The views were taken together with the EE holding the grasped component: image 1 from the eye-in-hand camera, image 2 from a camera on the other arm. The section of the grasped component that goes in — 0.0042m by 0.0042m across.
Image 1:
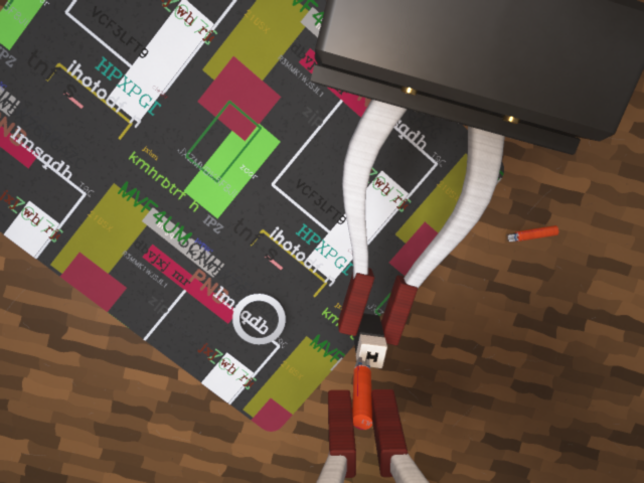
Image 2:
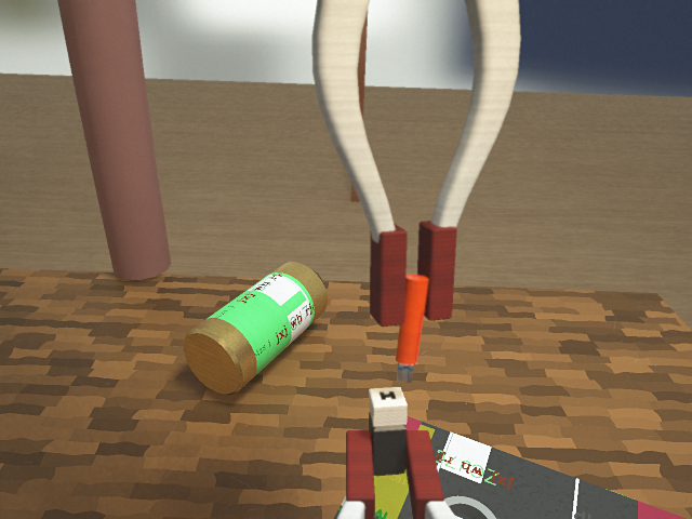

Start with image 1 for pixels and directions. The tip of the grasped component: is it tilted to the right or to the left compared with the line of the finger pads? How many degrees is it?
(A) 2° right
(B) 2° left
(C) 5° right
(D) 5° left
C
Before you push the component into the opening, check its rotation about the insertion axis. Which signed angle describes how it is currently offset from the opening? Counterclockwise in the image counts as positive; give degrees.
-10°
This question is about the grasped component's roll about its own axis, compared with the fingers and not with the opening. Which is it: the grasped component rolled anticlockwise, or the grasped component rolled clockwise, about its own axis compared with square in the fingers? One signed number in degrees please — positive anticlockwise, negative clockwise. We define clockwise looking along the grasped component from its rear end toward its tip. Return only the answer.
-20
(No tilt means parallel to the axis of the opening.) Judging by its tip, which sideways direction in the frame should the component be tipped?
Left
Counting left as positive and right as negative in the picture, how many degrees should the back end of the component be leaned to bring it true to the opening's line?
-5°
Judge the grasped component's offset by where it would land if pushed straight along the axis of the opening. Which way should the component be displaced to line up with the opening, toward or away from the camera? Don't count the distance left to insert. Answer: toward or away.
away
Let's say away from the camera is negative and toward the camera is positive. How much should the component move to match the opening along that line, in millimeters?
-3 mm
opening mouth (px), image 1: x=372, y=356
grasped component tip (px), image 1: x=362, y=362
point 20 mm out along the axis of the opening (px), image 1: x=378, y=391
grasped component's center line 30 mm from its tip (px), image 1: x=362, y=419
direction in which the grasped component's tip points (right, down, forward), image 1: [0.08, -0.35, 0.93]
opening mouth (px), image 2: x=387, y=395
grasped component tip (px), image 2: x=403, y=378
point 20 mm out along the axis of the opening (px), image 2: x=388, y=334
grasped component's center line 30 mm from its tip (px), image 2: x=416, y=282
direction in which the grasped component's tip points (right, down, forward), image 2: [-0.09, 0.96, 0.28]
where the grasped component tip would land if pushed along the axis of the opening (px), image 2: x=403, y=396
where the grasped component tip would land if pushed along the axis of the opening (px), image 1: x=361, y=352
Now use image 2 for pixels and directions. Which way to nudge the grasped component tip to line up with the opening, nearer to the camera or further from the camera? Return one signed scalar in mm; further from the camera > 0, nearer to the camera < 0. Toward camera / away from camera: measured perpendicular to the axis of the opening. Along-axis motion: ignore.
0
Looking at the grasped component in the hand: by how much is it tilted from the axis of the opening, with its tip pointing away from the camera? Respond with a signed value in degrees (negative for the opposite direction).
-1
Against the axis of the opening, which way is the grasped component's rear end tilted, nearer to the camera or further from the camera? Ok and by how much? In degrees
further, 1°
